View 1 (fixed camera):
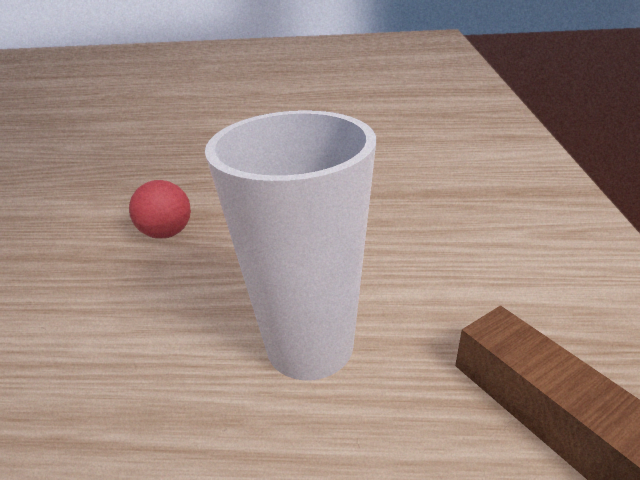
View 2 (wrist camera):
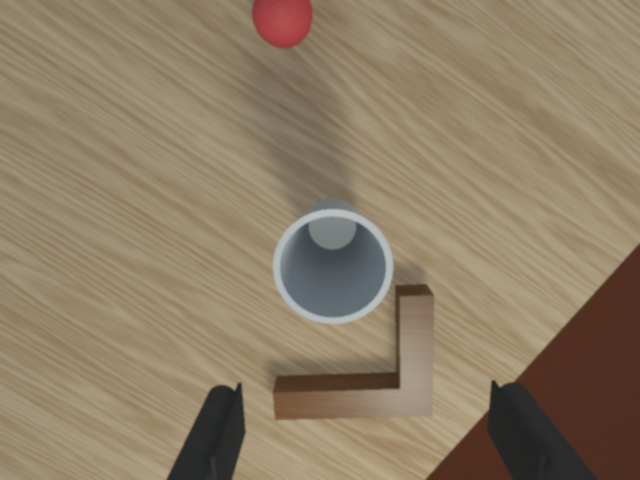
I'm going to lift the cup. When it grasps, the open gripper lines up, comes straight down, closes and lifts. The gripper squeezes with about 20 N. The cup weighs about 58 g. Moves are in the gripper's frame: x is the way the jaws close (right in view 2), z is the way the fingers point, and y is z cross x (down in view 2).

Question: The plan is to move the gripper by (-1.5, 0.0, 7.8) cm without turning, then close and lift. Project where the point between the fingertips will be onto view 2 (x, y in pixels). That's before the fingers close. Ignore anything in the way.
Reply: (325, 315)

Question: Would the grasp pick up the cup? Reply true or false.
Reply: false

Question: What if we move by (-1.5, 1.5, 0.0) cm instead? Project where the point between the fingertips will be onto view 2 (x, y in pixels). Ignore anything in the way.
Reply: (324, 442)

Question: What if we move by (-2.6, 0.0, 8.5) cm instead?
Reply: (306, 310)

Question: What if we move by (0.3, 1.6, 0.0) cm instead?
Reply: (374, 445)

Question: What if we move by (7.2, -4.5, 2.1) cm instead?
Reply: (553, 266)

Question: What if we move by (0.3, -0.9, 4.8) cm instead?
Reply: (362, 324)

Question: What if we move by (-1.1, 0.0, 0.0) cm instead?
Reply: (333, 406)

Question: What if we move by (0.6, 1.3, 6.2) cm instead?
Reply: (367, 350)

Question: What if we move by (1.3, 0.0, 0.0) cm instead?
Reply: (401, 406)
